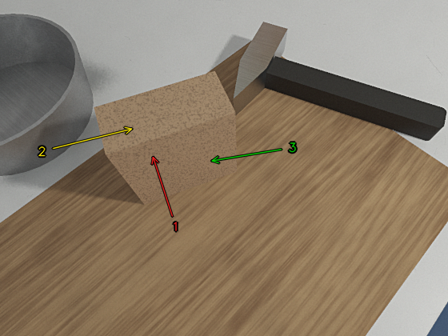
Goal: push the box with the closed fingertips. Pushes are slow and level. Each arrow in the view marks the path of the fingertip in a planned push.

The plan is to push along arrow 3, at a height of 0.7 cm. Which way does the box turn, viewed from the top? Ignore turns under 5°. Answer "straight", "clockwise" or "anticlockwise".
straight
